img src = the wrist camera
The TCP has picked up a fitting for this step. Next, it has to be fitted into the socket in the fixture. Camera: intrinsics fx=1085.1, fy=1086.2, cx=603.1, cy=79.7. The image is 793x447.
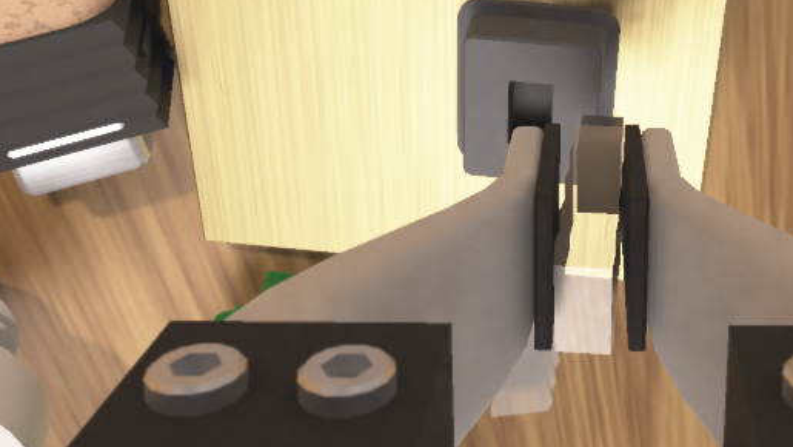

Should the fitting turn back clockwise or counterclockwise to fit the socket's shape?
clockwise
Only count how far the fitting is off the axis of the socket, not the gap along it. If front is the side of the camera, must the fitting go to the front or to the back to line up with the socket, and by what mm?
To the back, 2.4 mm.
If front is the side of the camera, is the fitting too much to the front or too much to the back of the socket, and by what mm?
Too much to the front, 2.4 mm.
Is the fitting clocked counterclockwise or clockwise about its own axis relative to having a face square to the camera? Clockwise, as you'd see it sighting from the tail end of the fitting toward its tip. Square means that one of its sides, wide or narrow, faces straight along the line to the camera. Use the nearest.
counterclockwise
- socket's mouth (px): (529, 114)
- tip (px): (602, 145)
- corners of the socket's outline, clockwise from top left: (508, 80), (553, 84), (550, 147), (507, 143)
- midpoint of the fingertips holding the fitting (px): (591, 188)
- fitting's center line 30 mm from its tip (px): (584, 295)
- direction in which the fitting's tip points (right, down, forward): [0.07, -0.51, 0.86]
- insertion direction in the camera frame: [0.07, -0.51, 0.86]
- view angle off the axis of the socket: 33°
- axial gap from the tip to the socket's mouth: 8.0 mm
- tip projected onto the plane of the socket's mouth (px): (606, 113)
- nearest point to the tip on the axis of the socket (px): (522, 146)
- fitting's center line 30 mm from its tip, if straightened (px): (584, 295)
